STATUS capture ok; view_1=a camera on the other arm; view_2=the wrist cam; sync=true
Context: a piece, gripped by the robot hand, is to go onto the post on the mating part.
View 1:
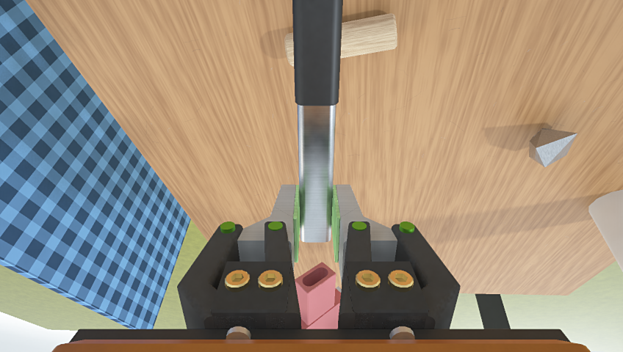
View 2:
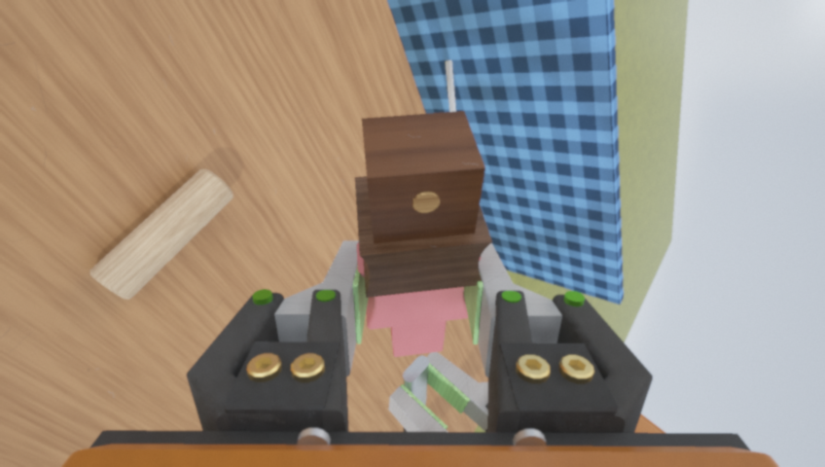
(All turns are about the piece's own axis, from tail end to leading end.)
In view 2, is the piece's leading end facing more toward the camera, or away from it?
Away
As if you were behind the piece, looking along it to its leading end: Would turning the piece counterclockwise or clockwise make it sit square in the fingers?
Clockwise
